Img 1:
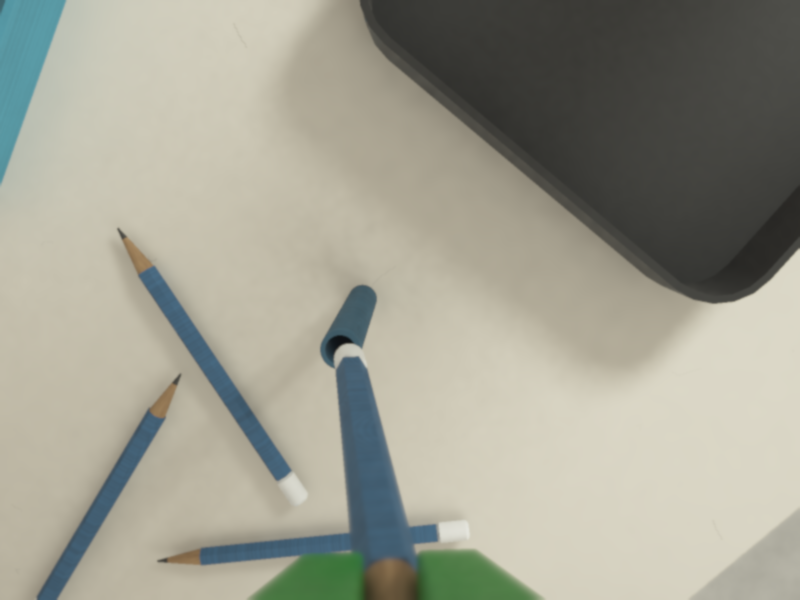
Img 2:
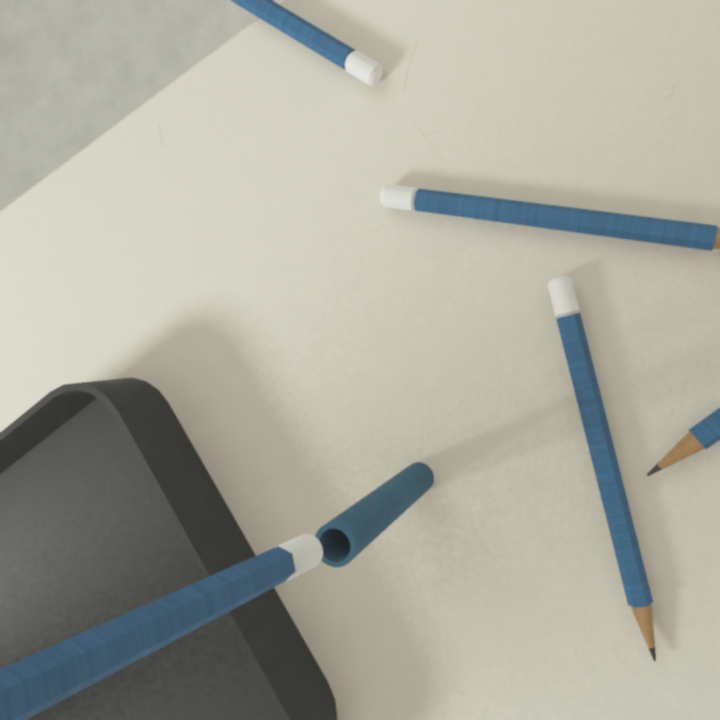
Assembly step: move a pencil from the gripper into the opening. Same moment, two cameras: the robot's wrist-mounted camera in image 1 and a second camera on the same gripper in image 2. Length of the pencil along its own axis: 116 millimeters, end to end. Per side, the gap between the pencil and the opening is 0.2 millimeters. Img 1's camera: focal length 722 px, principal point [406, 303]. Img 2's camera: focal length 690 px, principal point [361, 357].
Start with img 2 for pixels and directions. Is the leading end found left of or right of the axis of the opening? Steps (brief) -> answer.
Leading end at [310, 549], opening at [334, 545]
Gap along the axis ≈ 7.3 mm
Pushed straight in, it lands at [323, 539]
Its miss has a component of 11.1 px left
Scale that way ≈ 4.12 px/mm
Offset = 11.1 / 4.12 = 2.7 mm
Answer: Left
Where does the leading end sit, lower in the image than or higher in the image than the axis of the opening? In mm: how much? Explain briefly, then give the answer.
Leading end at [310, 549], opening at [334, 545]
Gap along the axis ≈ 7.3 mm
Pushed straight in, it lands at [323, 539]
Its miss has a component of 4.1 px up in the image
Scale that way ≈ 4.36 px/mm
Offset = 4.1 / 4.36 = 0.9 mm
Answer: Higher, 0.9 mm
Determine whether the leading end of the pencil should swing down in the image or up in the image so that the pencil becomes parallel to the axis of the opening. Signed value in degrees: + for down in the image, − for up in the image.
-2
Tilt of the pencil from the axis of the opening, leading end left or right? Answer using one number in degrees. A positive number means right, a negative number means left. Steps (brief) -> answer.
Leading end at [310, 549]
50 mm back along its center line: [143, 631]
If it were straight, that would be at [177, 649]
The difference has a component of 36.3 px left
At about 5.71 px/mm, that's 36.3 / 5.71 = 6.4 mm
Its back end leans asin(6.4 / 50) = 7° that way, so its leading end points right
Answer: 7
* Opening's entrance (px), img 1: [340, 349]
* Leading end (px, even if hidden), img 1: [349, 357]
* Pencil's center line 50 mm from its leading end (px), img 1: [361, 427]
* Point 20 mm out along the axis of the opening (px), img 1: [331, 371]
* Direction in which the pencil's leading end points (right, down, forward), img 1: [-0.12, -0.16, 0.98]
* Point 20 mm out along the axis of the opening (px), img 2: [297, 574]
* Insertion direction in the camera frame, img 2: [0.33, -0.04, 0.94]
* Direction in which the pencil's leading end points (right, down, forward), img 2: [0.45, 0.00, 0.89]
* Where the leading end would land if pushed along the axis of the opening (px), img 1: [351, 350]
